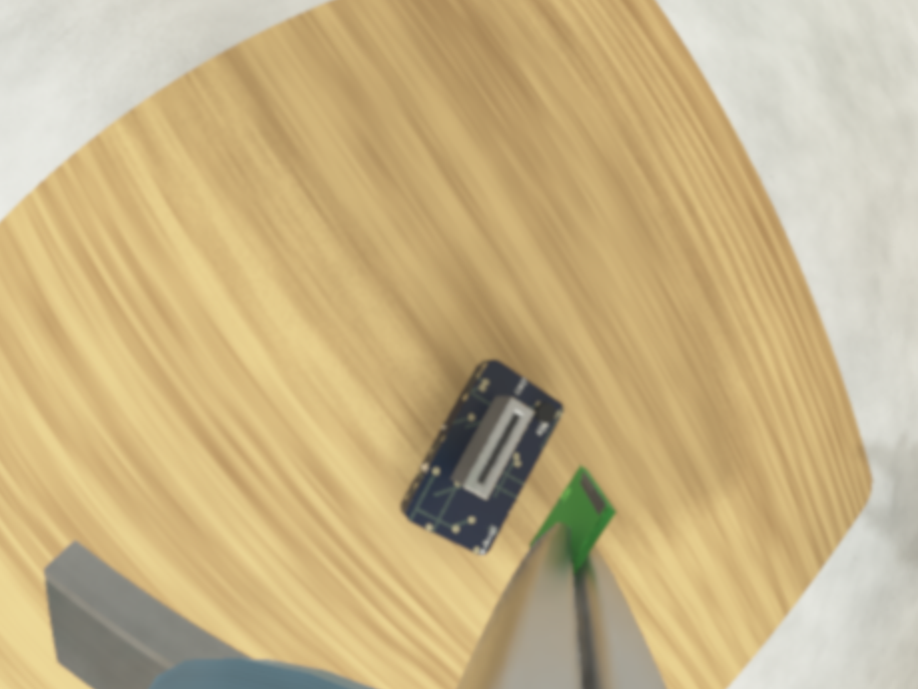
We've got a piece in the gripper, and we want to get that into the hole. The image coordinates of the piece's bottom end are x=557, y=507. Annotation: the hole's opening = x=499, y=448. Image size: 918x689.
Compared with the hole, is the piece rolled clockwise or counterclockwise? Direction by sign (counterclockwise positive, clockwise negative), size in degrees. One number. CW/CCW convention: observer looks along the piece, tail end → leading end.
1

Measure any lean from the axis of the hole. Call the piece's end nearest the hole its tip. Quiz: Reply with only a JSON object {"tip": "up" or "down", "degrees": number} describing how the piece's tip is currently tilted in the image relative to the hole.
{"tip": "up", "degrees": 13}

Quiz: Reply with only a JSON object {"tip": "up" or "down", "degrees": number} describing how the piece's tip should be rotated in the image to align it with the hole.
{"tip": "down", "degrees": 13}

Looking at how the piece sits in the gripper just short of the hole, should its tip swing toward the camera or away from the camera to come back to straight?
Its tip should swing 17° toward the camera.

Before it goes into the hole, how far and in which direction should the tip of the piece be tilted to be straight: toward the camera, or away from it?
17° toward the camera

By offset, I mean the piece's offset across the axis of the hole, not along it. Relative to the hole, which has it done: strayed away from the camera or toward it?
away

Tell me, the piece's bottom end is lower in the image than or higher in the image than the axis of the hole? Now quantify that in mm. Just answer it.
9.3 mm lower

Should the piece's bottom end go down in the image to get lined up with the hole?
No
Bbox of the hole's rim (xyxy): [477, 411, 521, 485]
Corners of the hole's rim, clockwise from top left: x=515, y=411, x=521, y=415, x=483, y=485, x=477, y=481
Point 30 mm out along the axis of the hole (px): x=542, y=461
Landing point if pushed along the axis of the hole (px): x=502, y=482
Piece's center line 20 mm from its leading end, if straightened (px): x=600, y=526
